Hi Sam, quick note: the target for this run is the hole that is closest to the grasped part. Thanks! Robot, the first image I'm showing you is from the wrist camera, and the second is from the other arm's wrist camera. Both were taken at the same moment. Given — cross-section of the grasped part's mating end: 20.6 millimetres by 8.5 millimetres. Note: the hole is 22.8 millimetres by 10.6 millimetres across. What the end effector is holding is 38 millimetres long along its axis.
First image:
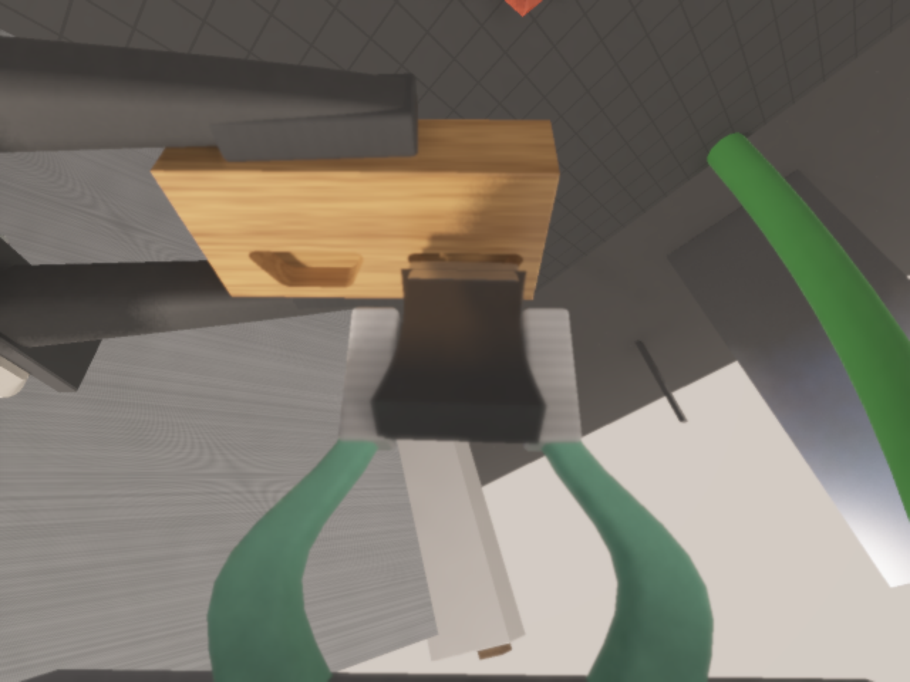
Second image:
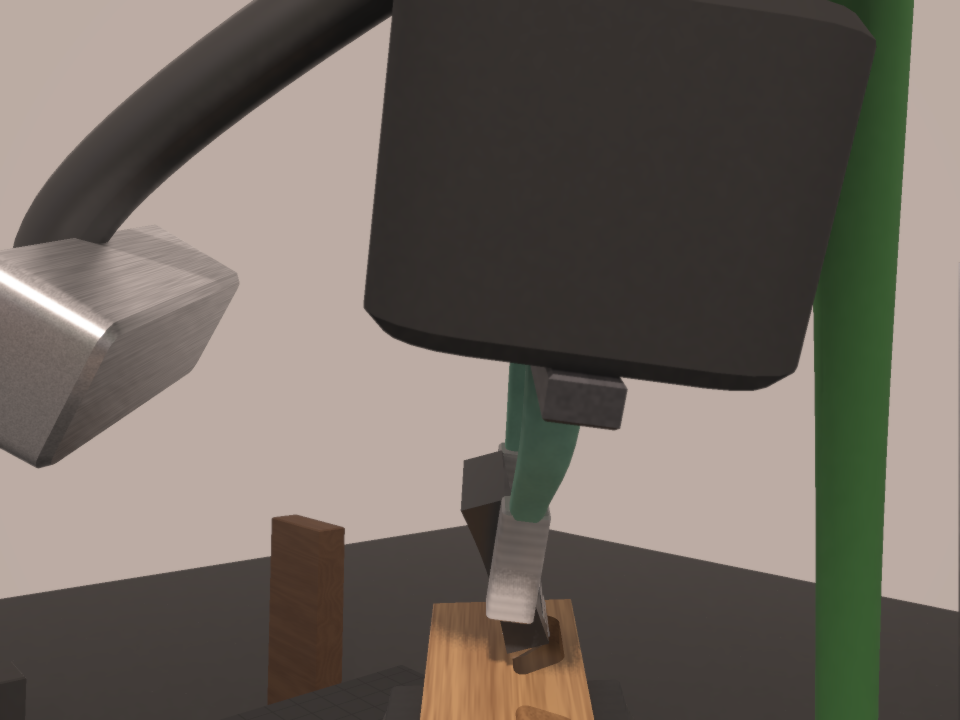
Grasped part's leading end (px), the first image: [463, 271]
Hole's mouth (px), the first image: [464, 271]
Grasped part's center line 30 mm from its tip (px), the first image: [459, 381]
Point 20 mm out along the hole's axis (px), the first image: [464, 354]
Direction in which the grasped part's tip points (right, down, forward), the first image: [0.04, -0.67, 0.74]
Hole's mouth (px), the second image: [536, 639]
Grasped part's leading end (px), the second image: [532, 636]
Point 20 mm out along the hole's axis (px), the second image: [534, 554]
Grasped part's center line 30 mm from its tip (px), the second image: [493, 512]
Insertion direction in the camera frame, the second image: [0.04, 0.97, 0.26]
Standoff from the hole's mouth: 0.8 mm
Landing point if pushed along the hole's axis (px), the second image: [532, 639]
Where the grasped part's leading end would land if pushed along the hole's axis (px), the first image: [463, 268]

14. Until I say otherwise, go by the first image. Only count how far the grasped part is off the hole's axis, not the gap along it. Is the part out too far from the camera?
No

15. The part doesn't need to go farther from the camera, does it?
Yes, it does.

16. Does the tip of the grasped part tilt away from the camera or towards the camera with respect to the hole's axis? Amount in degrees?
Away, 14°

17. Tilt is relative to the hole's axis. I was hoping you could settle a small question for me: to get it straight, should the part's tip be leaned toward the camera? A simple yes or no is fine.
Yes

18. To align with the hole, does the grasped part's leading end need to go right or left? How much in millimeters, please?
Right, 0.2 mm

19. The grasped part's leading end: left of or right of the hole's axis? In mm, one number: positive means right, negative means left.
-0.2
